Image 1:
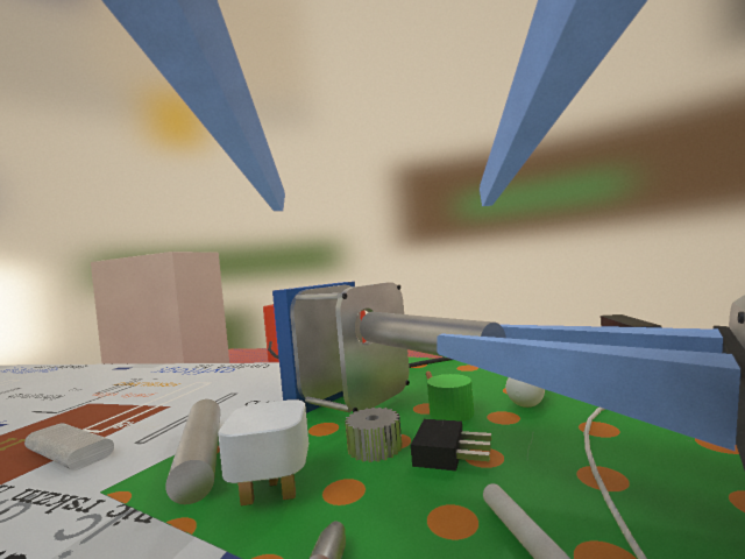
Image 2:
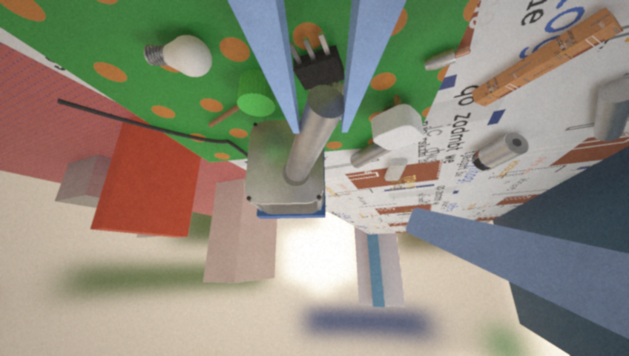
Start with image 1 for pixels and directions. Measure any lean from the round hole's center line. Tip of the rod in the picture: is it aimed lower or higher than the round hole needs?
higher
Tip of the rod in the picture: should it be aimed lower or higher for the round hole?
lower
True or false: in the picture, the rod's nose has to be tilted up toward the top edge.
False
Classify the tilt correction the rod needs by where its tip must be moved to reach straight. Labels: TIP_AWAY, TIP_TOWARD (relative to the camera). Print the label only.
TIP_TOWARD
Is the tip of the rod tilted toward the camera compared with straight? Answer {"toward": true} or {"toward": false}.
{"toward": false}
